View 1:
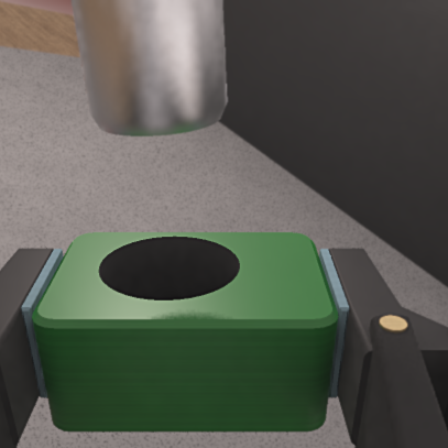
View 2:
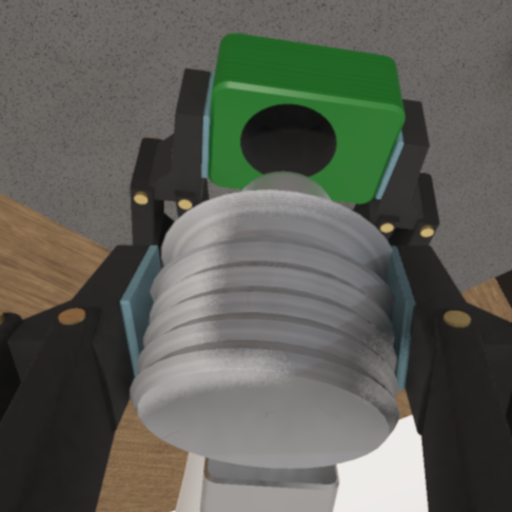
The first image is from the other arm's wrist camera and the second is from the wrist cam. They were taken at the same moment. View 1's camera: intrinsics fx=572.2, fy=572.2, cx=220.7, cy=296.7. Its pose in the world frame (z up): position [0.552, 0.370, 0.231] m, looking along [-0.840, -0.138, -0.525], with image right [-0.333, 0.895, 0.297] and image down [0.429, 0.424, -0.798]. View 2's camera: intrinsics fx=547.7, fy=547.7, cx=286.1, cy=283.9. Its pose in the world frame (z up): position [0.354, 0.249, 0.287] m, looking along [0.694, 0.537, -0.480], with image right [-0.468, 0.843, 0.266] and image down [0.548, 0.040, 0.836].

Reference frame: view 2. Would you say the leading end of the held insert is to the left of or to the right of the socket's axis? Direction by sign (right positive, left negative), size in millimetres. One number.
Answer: -0.4

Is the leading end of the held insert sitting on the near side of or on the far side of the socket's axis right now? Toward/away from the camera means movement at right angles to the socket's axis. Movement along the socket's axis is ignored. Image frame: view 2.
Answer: near side

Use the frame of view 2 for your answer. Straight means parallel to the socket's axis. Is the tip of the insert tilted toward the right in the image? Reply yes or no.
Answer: yes

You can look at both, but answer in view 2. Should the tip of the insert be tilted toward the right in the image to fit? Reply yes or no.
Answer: no
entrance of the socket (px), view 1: (169, 265)
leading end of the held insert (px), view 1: (160, 120)
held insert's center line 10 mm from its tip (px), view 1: (154, 66)
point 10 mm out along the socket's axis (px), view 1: (167, 221)
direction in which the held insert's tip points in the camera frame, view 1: [0.05, 0.86, 0.50]
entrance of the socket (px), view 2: (288, 144)
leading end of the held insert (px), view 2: (285, 204)
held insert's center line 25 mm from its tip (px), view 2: (278, 276)
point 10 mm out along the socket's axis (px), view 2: (287, 166)
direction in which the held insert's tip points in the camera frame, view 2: [0.07, -0.81, 0.59]
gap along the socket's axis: 29.6 mm
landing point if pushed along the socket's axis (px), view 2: (287, 133)
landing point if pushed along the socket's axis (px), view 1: (167, 256)
